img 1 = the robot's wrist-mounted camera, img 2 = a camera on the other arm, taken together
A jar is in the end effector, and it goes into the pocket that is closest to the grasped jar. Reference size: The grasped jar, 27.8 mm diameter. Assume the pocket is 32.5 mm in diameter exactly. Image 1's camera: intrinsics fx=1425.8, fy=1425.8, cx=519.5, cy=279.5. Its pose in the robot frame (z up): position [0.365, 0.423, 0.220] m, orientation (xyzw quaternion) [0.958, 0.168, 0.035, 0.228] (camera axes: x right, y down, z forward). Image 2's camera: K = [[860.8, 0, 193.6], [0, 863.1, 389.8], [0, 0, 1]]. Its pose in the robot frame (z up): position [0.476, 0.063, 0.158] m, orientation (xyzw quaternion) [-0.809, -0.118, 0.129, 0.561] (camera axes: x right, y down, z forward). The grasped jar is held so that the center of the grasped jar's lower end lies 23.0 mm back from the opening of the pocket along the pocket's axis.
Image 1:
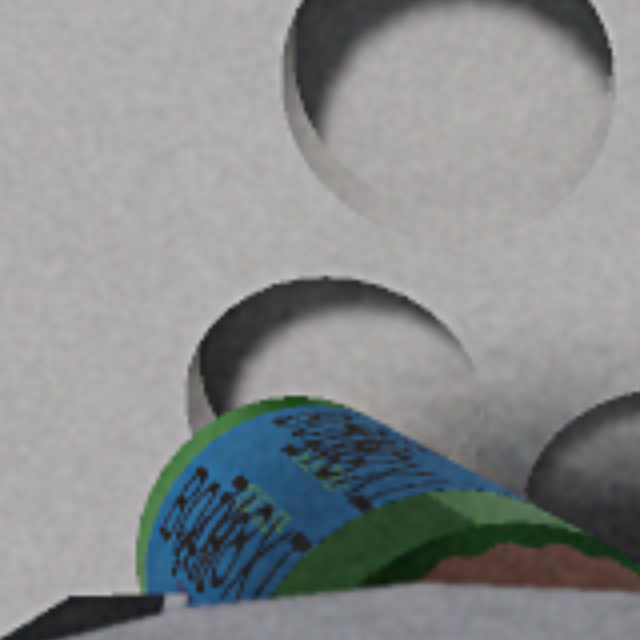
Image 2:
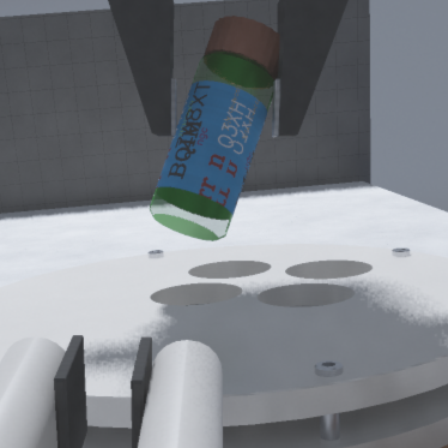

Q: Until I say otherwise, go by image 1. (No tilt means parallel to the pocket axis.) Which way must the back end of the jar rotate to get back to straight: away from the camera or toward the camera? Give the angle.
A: Away from the camera, 27.9°
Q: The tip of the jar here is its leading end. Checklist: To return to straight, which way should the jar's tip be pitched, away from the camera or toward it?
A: The tip should be pitched 27.9° toward the camera.
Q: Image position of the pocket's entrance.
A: [334, 410]
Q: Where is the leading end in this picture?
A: [284, 539]
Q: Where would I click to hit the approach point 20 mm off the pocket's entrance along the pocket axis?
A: [308, 521]
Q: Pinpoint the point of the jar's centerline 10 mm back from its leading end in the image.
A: [310, 566]
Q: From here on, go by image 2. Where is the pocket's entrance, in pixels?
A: [196, 293]
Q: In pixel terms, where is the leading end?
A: [185, 227]
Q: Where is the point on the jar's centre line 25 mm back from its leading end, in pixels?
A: [209, 158]
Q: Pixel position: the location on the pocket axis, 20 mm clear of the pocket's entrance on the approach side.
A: [191, 236]
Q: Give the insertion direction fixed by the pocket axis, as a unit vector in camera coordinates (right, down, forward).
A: [0.07, 0.94, 0.34]
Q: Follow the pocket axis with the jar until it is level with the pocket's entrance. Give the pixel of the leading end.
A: [191, 293]
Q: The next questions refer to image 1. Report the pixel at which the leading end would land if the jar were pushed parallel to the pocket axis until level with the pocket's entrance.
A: [318, 410]
